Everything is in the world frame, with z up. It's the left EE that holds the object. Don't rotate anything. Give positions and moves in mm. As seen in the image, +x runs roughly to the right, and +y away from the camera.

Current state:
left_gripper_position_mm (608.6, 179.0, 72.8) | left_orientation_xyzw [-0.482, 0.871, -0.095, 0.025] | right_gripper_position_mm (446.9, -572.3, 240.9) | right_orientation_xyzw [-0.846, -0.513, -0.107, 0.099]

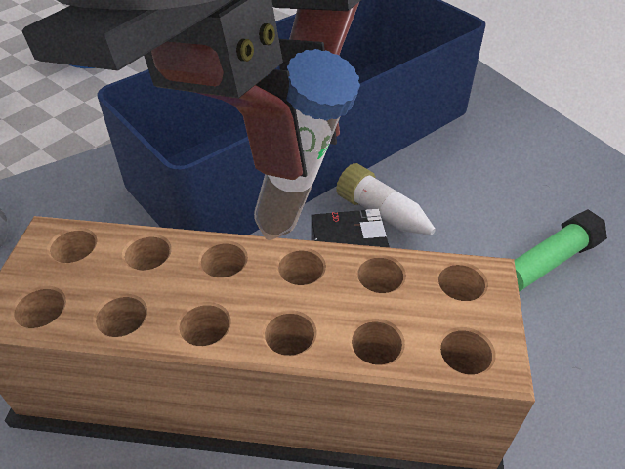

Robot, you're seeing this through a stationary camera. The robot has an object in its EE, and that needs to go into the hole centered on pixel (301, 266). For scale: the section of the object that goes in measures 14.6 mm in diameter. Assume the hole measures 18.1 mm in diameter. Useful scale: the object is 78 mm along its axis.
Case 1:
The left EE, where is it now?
(608.6, 179.0, 72.8)
